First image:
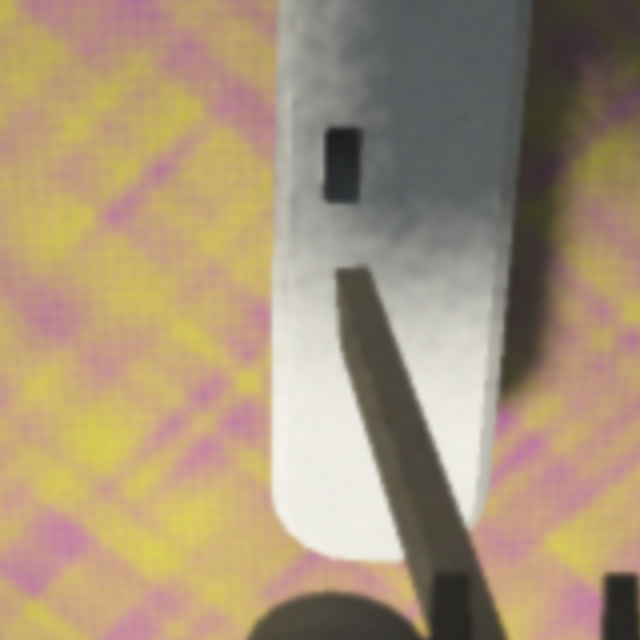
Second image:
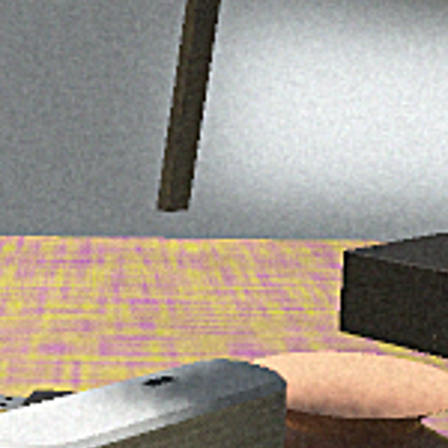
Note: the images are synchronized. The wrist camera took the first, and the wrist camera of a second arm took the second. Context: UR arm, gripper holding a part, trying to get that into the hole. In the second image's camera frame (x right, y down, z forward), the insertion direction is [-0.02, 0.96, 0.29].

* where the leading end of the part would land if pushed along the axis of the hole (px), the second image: (167, 380)
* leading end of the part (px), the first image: (354, 308)
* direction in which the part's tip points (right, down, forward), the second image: [-0.14, 0.93, 0.34]
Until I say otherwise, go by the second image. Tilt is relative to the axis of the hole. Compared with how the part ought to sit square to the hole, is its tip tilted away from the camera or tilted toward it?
Away from the camera
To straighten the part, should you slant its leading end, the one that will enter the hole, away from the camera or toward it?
toward
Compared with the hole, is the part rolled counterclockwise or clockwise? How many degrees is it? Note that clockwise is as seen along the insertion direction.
5.2 degrees counterclockwise
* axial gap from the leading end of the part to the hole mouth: 36.6 mm
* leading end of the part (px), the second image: (172, 209)
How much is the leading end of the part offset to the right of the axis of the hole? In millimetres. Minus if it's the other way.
1.6
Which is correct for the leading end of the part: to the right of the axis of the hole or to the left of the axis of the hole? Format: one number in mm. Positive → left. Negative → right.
-1.6
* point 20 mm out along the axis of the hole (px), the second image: (162, 289)
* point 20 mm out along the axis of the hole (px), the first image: (343, 243)
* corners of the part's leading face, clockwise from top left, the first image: (334, 269), (369, 265), (373, 346), (339, 350)
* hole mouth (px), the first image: (342, 165)
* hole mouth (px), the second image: (160, 380)
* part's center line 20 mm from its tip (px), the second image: (187, 111)
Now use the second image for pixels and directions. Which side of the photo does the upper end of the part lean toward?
The right.
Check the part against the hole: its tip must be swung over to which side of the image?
Right
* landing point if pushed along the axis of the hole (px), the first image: (350, 152)
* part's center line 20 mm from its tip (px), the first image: (391, 417)
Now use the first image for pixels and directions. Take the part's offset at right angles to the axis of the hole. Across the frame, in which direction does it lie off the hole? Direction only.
right
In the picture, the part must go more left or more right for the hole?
More left
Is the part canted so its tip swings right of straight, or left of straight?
Left
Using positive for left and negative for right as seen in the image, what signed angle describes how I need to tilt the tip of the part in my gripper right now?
-7.1°
